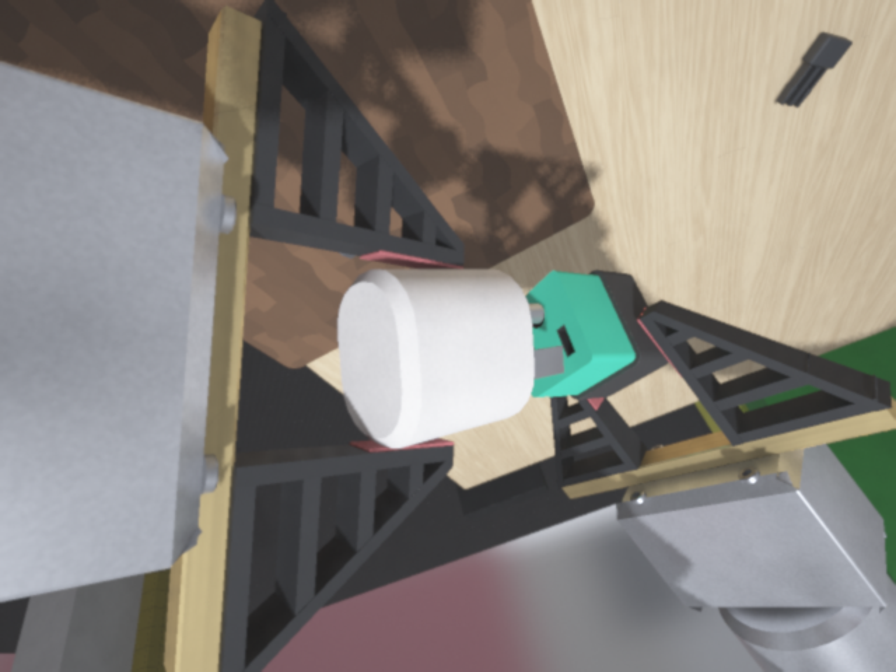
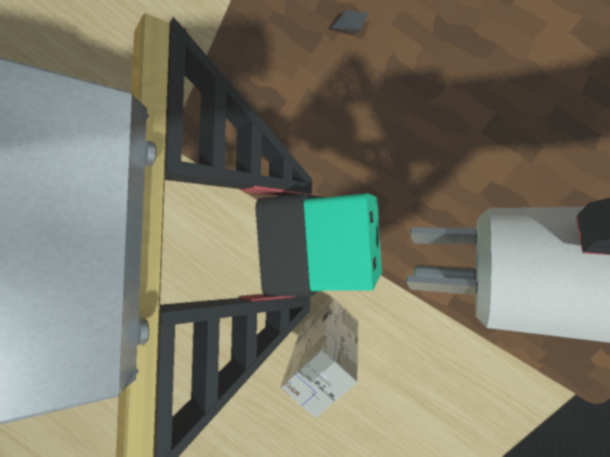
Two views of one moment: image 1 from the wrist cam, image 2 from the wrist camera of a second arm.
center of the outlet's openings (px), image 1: (543, 335)
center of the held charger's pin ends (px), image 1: (539, 337)
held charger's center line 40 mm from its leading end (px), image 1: (404, 355)
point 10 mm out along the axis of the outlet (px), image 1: (515, 335)
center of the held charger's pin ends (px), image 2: (412, 265)
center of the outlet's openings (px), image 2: (375, 238)
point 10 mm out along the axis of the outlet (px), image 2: (411, 236)
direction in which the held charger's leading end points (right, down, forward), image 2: [-0.90, -0.01, 0.44]
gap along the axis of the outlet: 9.7 mm
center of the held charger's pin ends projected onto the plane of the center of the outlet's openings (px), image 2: (375, 266)
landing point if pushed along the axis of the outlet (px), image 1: (567, 337)
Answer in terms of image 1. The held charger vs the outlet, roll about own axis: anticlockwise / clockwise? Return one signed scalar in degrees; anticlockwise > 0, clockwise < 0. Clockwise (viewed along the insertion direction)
-29
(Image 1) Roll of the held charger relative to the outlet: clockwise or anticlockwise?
clockwise
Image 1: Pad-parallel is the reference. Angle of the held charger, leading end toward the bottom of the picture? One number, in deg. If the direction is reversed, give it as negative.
-9
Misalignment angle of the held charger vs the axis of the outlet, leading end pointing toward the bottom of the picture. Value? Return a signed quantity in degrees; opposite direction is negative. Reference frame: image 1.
-5
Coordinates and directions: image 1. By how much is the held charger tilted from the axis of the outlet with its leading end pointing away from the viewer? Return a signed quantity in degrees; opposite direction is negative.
7
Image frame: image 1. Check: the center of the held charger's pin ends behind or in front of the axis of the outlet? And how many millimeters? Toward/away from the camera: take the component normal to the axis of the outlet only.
in front, 8.7 mm
